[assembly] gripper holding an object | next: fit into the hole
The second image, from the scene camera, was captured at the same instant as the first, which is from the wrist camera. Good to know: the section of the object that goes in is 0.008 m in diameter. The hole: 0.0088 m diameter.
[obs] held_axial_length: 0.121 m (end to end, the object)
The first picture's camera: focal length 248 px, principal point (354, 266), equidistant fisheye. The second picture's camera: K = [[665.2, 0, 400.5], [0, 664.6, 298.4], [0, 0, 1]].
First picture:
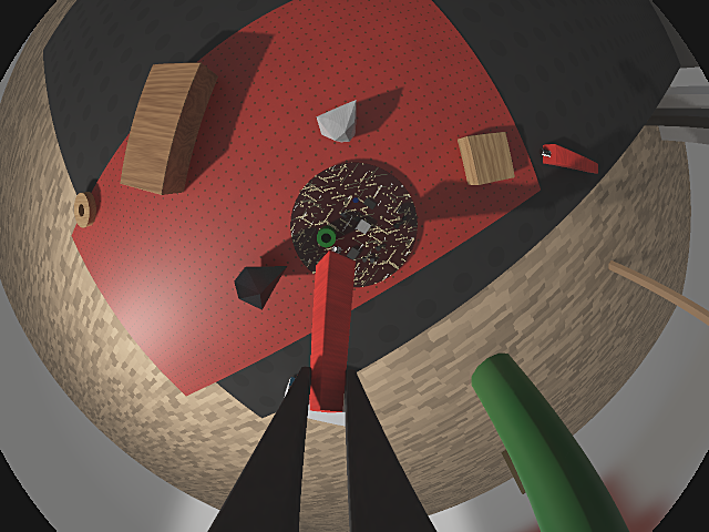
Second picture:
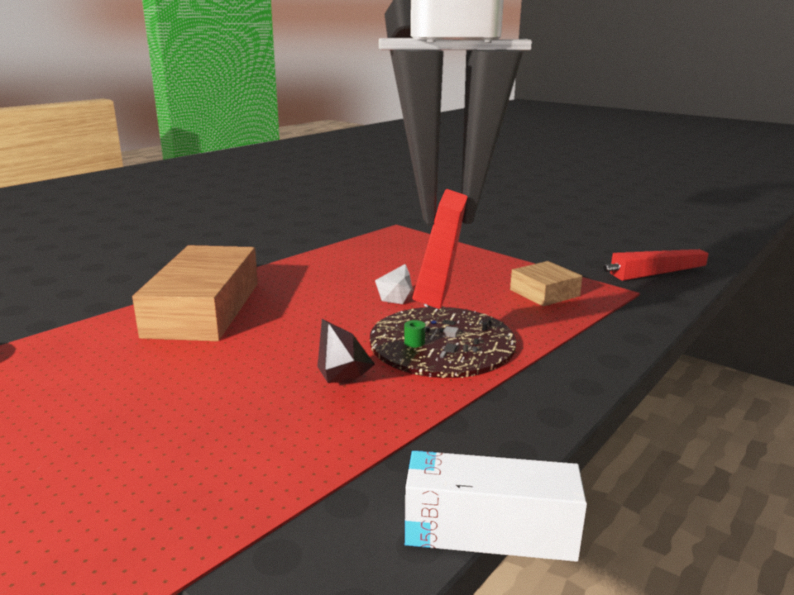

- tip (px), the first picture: (336, 249)
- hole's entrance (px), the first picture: (326, 238)
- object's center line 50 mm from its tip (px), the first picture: (332, 304)
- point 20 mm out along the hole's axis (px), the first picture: (324, 243)
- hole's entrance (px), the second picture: (415, 324)
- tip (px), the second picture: (428, 303)
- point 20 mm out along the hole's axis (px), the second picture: (415, 301)
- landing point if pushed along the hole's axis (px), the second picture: (427, 326)
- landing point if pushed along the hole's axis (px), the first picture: (336, 243)

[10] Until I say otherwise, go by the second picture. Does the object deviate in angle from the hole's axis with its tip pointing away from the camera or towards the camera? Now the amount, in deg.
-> away, 33°

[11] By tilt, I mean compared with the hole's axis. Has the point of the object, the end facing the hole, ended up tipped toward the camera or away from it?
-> Away from it

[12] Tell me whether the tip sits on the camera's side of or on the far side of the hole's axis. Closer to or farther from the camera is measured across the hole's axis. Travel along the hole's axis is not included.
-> camera's side

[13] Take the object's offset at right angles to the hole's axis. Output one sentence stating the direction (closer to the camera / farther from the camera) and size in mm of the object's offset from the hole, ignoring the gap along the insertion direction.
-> The object is 1.9 mm closer to the camera.

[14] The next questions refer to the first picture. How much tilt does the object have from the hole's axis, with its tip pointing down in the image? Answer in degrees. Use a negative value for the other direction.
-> -33

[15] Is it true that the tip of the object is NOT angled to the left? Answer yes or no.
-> yes

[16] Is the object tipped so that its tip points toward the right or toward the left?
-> Its tip points toward the right.
